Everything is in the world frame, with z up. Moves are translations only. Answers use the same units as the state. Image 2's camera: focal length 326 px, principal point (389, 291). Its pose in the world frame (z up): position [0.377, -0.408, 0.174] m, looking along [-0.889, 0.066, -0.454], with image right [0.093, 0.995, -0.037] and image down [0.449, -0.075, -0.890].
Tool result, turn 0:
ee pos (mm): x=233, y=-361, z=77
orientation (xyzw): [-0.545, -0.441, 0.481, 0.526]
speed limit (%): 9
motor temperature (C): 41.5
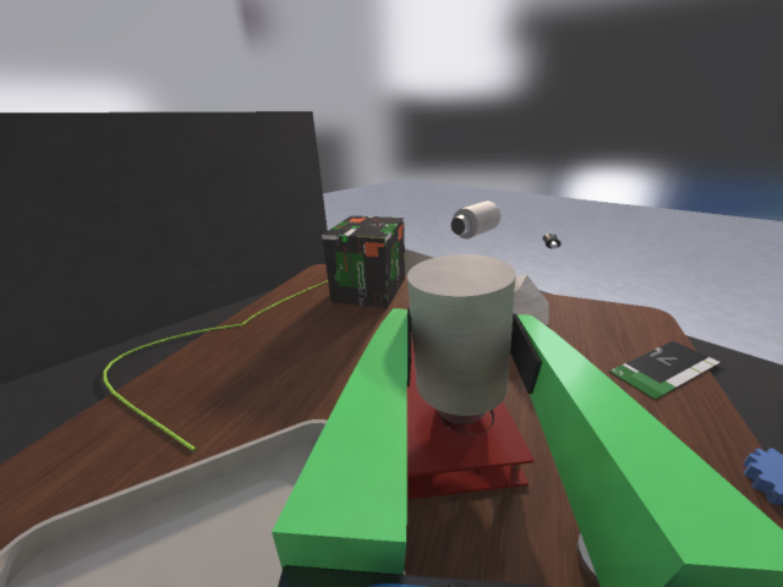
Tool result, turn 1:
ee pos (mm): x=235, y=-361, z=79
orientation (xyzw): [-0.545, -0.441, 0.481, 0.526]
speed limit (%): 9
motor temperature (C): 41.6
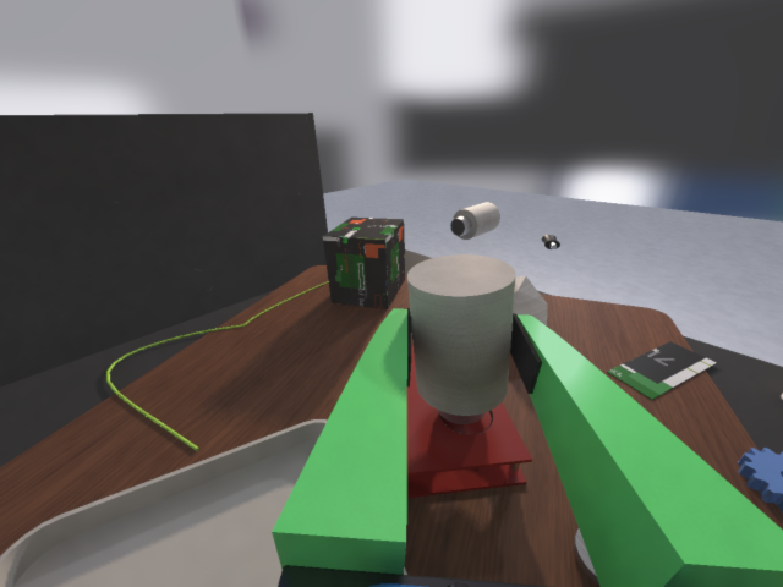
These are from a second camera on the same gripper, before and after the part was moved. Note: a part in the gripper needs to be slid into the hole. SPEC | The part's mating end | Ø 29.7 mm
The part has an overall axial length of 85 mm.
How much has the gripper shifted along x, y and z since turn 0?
x=2, y=0, z=2
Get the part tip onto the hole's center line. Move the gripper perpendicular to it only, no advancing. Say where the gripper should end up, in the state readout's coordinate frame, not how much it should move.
x=235, y=-358, z=79
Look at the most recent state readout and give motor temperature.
41.6 C
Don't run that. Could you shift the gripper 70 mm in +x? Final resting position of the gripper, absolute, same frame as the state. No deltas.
x=305, y=-361, z=79
